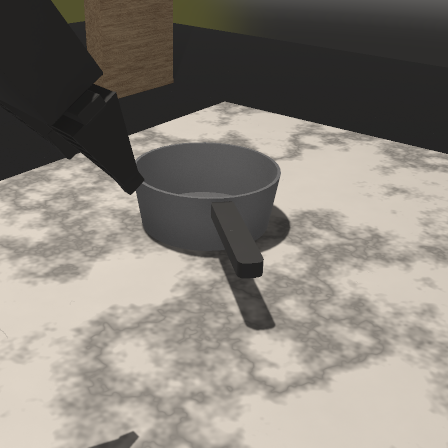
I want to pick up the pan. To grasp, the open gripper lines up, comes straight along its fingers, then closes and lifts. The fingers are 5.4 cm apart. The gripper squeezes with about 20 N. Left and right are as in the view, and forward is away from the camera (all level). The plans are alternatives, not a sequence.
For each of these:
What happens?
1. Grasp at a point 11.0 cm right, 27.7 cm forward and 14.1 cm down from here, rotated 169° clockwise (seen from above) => It swings in the fingers, since they grip too far from its center of mass.
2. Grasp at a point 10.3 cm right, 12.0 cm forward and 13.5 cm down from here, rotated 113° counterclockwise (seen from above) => It slips out as the fingers close.
